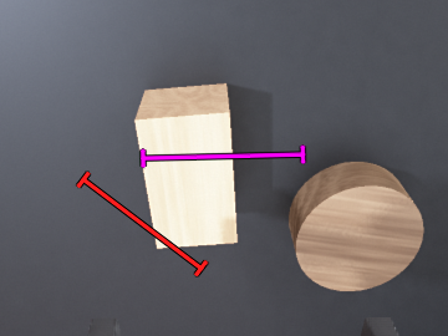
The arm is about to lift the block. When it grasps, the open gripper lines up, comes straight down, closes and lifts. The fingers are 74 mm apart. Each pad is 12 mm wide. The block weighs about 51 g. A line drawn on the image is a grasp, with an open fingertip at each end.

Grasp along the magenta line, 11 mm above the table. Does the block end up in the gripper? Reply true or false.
true
